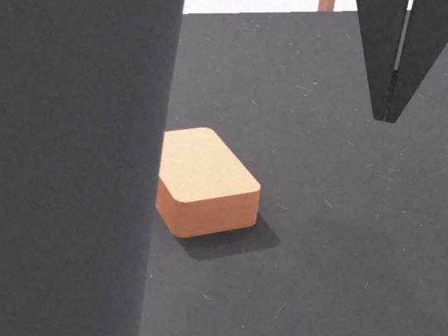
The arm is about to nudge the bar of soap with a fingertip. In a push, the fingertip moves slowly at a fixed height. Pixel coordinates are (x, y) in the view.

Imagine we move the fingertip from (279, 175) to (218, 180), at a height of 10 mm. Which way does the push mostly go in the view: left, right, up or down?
left

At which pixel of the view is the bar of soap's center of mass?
(193, 178)

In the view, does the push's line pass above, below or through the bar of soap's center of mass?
Through it

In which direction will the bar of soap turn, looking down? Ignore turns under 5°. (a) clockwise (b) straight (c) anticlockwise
b
